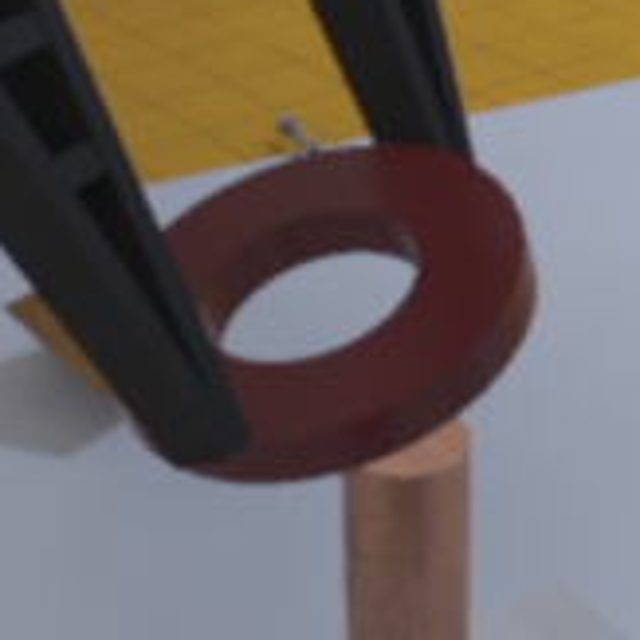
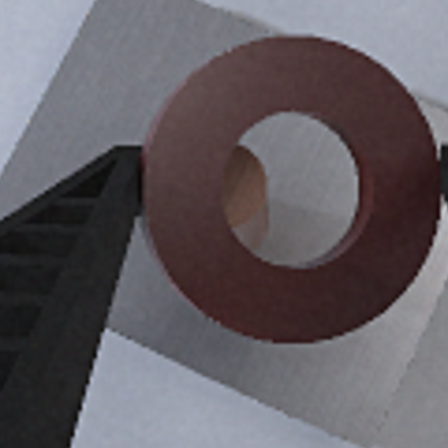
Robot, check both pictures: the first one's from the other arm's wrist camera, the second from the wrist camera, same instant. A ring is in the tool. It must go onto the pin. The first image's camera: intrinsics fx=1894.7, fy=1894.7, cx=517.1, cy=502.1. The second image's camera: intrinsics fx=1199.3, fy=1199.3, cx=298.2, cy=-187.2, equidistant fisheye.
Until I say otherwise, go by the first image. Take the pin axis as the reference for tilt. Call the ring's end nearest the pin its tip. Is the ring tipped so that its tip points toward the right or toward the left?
Its tip points toward the right.
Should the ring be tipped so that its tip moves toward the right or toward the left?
Its tip should move toward the left.
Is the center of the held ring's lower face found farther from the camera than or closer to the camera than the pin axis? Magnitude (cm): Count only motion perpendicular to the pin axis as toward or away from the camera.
Closer, 0.70 cm
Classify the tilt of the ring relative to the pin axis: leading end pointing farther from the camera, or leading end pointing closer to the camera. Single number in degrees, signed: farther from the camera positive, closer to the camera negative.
10.7
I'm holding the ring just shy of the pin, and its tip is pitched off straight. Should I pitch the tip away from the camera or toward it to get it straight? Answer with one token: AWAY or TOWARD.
TOWARD
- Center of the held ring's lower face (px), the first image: (326, 326)
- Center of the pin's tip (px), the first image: (405, 439)
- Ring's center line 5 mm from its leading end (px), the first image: (311, 289)
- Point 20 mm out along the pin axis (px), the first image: (403, 277)
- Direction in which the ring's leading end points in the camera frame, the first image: [0.23, 0.67, 0.70]
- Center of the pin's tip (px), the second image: (221, 184)
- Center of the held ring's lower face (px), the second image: (286, 189)
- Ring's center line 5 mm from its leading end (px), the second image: (297, 189)
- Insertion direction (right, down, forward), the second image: [-0.02, 0.43, 0.90]
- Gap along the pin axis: 1.83 cm
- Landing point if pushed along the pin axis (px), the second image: (285, 204)
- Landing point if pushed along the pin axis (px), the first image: (332, 476)
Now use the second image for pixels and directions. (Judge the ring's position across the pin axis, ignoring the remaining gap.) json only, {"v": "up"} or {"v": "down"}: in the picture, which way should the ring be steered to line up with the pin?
{"v": "up"}
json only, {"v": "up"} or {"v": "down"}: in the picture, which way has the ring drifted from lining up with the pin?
{"v": "down"}
